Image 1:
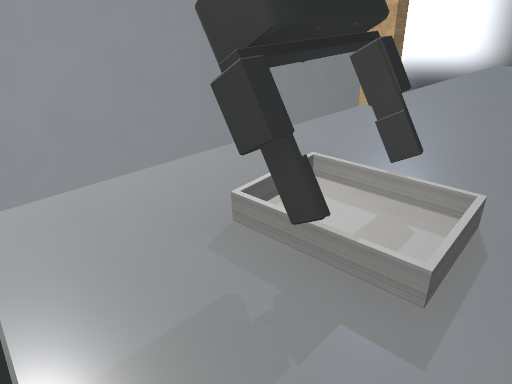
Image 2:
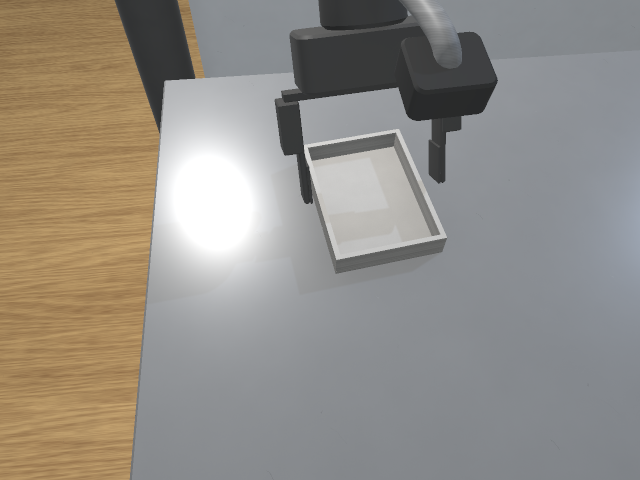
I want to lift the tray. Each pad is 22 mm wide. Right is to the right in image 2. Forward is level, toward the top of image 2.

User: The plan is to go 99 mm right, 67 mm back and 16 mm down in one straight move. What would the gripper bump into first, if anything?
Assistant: The tray
